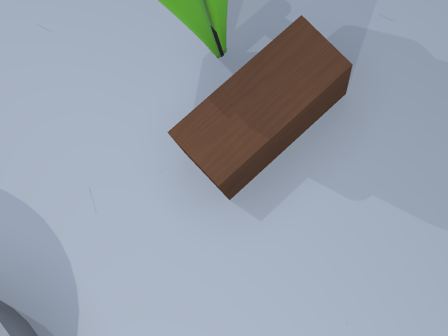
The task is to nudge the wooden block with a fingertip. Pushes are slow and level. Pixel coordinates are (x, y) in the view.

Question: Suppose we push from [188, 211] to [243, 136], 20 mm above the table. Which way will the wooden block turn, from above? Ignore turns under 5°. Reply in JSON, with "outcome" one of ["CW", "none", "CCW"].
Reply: {"outcome": "none"}
